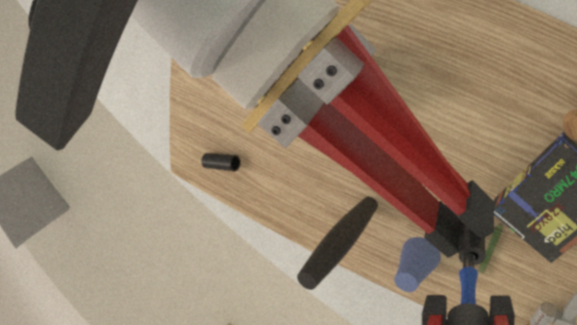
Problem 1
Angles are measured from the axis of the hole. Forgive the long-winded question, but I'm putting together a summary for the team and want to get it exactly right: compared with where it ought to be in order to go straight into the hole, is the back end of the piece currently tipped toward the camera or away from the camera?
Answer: Toward

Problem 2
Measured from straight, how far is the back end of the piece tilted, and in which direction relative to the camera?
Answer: 8°, toward the camera

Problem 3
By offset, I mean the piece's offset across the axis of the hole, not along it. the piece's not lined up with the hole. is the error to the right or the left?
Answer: to the left

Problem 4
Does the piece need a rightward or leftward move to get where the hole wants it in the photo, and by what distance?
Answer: Rightward, 1.7 mm

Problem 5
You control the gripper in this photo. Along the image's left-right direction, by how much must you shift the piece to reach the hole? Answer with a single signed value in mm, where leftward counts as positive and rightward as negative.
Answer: -1.7 mm
